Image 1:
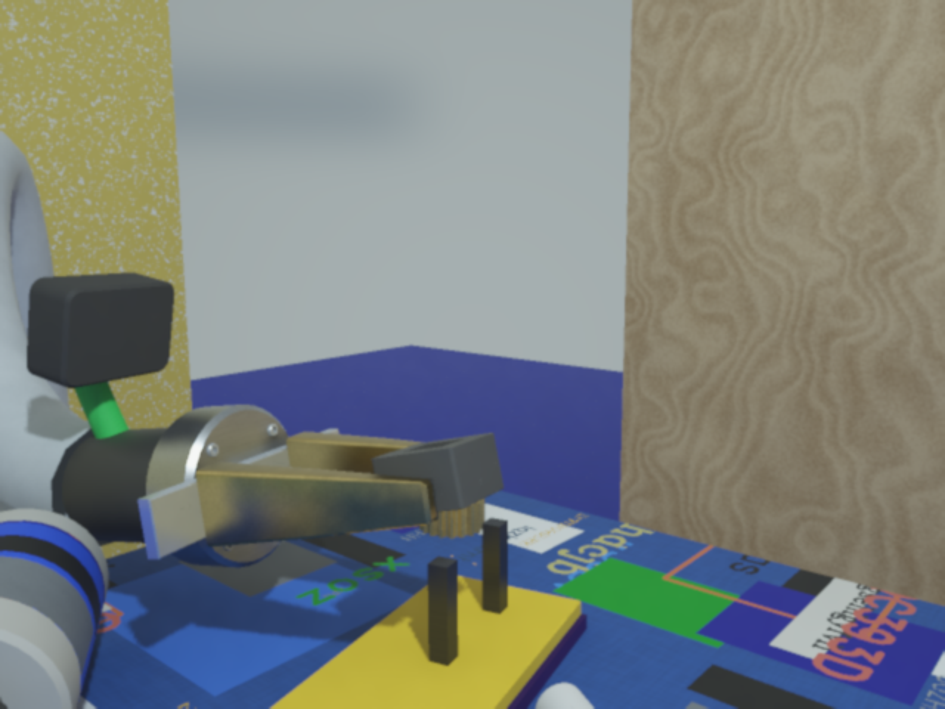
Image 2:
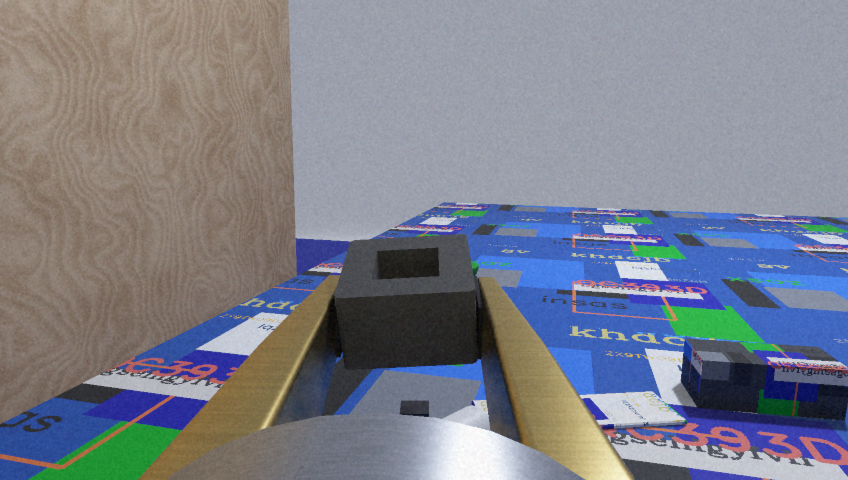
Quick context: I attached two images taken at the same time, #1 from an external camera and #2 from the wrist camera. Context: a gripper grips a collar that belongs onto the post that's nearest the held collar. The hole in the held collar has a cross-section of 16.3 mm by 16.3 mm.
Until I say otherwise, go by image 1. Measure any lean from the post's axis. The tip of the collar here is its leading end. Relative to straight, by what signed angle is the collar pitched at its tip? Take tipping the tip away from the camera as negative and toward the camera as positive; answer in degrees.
+10°
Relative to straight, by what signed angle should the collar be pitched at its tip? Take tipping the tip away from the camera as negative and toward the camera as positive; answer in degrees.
-10°
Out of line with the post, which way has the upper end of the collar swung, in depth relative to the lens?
Away from the lens
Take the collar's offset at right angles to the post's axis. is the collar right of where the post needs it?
yes
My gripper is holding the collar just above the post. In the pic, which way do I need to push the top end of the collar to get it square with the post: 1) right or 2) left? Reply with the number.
1
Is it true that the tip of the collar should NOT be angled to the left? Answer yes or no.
no
